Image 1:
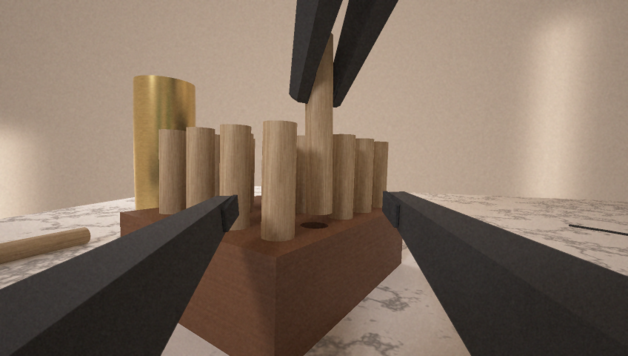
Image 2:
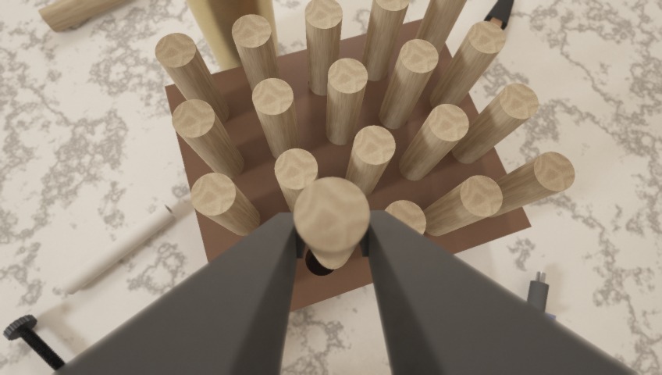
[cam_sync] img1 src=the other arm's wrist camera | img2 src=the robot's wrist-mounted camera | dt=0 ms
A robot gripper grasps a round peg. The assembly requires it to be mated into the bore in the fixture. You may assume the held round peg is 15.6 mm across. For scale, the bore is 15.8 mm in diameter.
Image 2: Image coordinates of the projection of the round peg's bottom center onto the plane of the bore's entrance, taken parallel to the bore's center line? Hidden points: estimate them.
[332, 253]
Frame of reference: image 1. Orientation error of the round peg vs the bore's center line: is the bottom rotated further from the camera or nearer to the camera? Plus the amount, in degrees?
1 degree further
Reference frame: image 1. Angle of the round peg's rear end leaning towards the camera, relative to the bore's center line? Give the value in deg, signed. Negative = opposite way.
1
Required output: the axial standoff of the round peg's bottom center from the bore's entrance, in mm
6
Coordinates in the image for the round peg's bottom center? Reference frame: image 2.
[332, 252]
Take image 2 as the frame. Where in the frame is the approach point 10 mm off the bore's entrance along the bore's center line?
[321, 257]
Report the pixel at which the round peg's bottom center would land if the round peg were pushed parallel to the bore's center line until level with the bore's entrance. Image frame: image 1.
[318, 223]
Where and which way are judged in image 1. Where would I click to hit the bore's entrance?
[314, 225]
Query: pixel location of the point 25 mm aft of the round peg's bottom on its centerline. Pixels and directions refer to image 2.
[332, 247]
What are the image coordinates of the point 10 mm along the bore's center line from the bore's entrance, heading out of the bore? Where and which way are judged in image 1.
[314, 207]
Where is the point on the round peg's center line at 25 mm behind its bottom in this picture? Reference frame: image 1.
[318, 168]
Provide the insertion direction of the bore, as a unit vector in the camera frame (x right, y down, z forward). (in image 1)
[-0.03, 1.00, 0.06]
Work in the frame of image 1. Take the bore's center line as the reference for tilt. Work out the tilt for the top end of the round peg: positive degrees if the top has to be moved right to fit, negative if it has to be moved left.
+2°
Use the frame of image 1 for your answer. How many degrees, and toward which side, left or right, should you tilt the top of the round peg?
2 degrees, right
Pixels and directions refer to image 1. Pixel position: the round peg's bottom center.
[318, 212]
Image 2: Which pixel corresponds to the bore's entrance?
[321, 259]
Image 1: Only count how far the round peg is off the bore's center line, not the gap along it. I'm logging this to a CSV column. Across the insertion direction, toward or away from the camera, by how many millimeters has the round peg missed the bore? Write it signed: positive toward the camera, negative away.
-5
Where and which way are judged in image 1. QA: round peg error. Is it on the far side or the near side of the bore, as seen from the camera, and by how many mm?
Far side, 5 mm
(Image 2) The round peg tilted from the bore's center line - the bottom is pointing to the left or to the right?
right
